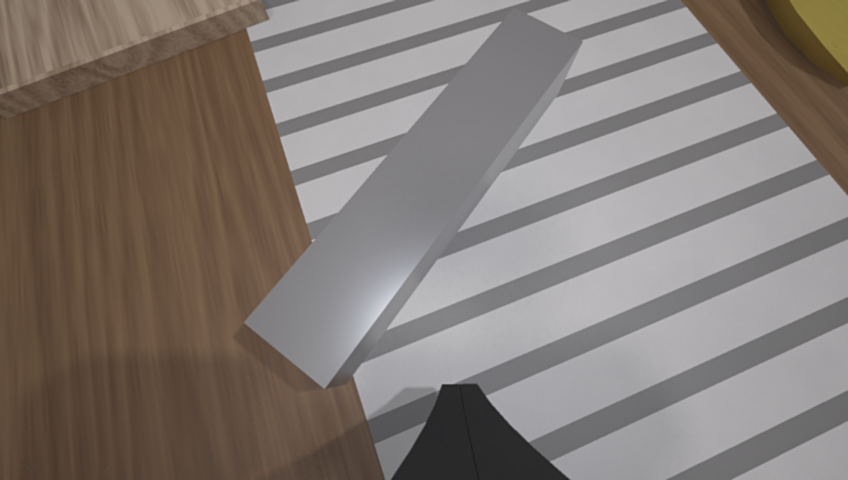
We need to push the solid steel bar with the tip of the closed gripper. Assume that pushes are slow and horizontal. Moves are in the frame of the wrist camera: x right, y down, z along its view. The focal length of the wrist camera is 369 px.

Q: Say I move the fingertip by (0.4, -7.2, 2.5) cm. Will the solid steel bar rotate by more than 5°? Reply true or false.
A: false

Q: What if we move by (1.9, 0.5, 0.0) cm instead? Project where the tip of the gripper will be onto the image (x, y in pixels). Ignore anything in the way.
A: (521, 412)

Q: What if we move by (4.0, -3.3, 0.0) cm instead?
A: (589, 288)

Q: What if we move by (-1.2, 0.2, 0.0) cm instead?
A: (420, 402)

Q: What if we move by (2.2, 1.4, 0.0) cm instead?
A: (529, 439)
